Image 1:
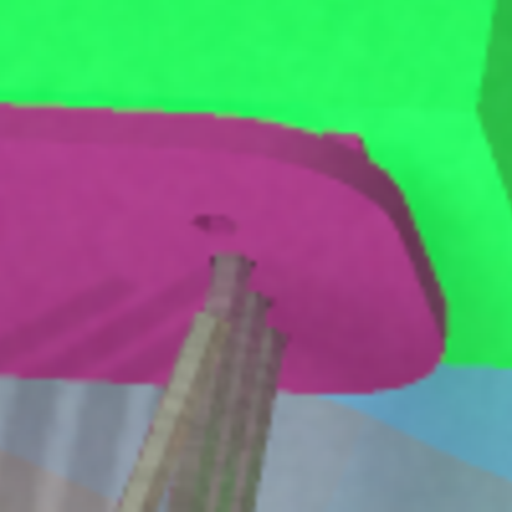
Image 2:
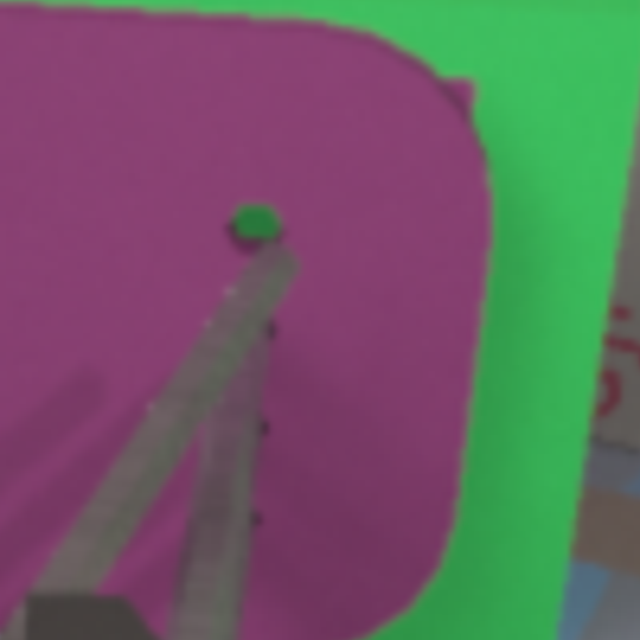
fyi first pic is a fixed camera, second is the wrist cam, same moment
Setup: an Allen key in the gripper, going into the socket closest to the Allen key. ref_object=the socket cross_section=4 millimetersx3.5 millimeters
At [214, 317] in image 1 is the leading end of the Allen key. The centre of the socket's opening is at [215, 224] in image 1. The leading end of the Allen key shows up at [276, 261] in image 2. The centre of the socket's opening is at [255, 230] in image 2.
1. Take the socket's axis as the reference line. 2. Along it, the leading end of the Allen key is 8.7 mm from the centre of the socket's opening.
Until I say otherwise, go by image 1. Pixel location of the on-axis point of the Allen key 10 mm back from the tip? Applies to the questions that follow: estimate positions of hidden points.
[166, 435]
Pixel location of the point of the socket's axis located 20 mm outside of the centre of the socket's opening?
[170, 456]
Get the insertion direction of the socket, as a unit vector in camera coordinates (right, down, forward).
[0.10, -0.82, 0.56]
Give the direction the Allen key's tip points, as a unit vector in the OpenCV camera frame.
[0.31, -0.85, 0.42]
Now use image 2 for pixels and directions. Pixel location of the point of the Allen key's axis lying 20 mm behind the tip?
[171, 423]
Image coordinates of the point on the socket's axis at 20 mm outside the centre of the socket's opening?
[233, 355]
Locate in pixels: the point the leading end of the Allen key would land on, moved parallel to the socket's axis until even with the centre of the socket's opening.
[284, 211]
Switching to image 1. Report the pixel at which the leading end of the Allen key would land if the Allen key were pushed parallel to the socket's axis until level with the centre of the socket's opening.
[233, 217]
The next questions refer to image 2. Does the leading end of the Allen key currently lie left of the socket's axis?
no
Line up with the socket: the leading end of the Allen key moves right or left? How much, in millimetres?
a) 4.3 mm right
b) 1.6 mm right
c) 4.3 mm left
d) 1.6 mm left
d
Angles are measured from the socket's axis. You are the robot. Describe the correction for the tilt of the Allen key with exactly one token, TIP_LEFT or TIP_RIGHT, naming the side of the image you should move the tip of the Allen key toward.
TIP_LEFT
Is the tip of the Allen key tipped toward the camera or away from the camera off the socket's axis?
toward
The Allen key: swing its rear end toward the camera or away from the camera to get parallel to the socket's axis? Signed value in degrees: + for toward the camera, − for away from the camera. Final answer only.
8
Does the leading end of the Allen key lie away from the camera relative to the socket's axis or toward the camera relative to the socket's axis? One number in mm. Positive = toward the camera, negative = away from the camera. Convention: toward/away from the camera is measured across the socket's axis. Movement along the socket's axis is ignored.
1.6
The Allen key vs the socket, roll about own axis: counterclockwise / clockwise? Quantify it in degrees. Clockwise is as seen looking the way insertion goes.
Unclear from this view: somewhere between 25° clockwise and 7° counterclockwise. A closer look or another angle would help.
